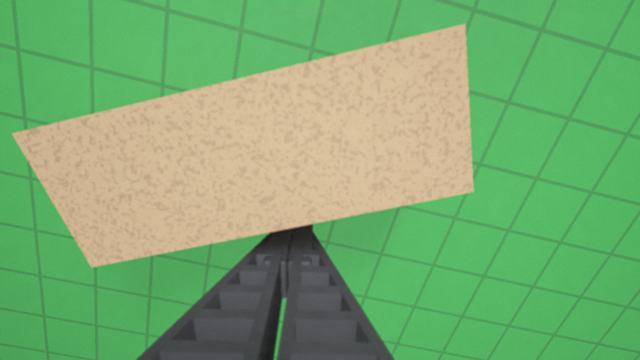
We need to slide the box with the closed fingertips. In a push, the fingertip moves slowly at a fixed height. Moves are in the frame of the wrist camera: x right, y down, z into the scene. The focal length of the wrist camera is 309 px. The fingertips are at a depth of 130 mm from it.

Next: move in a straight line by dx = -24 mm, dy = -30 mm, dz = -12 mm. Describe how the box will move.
It slides, and turns clockwise by about 15° (seen from above).

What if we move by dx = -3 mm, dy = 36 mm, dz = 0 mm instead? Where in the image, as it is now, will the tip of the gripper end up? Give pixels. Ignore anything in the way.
[285, 322]
